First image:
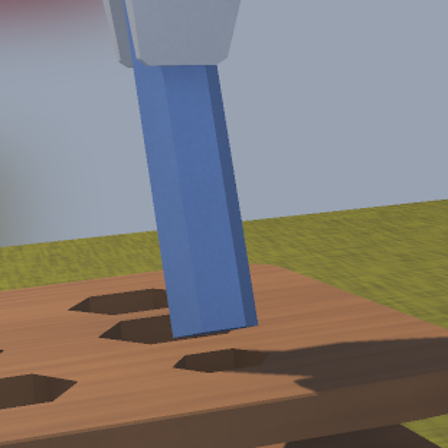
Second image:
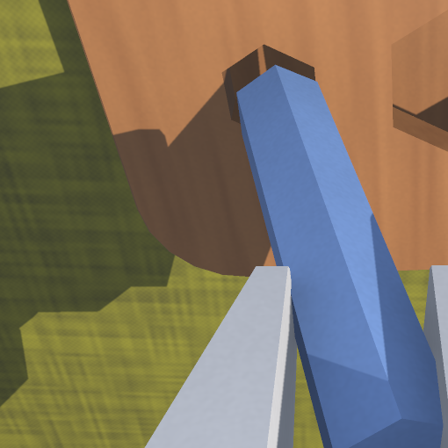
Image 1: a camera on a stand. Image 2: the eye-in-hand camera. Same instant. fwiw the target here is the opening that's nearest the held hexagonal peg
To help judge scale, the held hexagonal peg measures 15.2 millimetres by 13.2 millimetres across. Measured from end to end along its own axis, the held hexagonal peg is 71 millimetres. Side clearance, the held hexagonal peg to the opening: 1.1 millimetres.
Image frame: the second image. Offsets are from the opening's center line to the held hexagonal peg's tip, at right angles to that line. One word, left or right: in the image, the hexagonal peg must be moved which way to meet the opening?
left
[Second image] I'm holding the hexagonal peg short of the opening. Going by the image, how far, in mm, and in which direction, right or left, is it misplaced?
1.6 mm, right
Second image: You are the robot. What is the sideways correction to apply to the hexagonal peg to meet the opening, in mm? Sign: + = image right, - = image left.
-1.6 mm
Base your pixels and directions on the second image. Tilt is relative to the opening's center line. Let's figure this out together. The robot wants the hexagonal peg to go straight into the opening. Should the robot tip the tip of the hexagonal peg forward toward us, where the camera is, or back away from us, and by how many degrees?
Forward toward us, 4 degrees.
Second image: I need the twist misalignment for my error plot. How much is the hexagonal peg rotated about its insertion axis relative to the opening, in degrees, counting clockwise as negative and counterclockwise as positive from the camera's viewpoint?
-3°
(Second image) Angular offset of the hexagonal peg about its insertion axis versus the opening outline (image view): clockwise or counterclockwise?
clockwise
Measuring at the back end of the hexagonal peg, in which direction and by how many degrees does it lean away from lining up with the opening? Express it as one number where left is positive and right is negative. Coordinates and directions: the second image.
-13°
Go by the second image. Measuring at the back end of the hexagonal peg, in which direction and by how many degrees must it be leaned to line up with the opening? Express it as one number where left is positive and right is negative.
+13°
